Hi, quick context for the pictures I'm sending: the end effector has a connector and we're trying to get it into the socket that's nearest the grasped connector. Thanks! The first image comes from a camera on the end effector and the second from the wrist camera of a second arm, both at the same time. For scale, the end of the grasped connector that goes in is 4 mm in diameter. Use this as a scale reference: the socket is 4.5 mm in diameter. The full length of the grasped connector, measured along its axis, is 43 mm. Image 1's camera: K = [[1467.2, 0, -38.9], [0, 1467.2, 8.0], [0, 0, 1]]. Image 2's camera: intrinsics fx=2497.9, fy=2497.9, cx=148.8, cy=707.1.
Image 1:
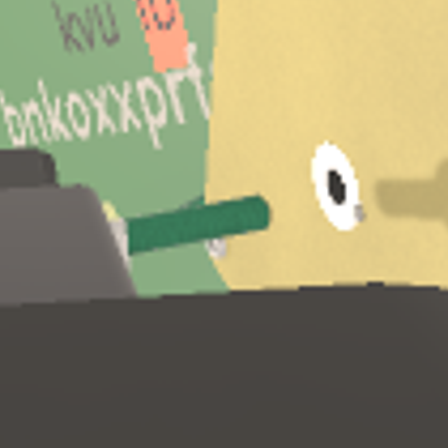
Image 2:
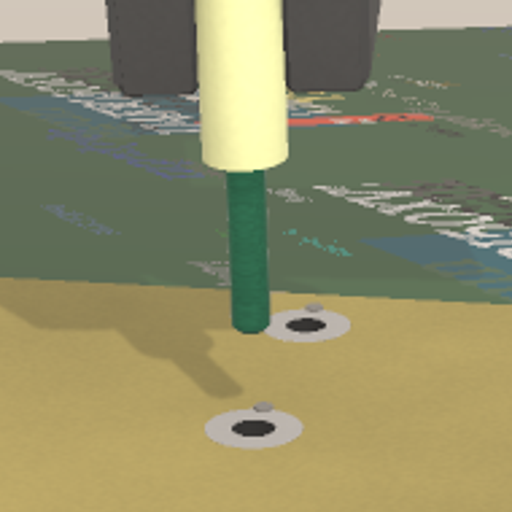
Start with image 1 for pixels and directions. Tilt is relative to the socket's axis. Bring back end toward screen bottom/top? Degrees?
Toward screen bottom, 2°
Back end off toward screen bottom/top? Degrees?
Toward screen top, 2°
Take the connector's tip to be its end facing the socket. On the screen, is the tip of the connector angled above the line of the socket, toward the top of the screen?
No
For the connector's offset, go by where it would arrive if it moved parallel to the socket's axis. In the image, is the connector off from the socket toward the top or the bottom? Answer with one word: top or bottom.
bottom
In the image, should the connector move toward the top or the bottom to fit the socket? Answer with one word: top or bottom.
top
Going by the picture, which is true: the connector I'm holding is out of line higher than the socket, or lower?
lower
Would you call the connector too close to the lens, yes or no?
Yes
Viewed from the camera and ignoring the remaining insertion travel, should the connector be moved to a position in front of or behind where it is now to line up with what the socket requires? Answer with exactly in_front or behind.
behind
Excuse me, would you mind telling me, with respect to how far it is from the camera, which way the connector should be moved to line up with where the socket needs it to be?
Farther from the camera
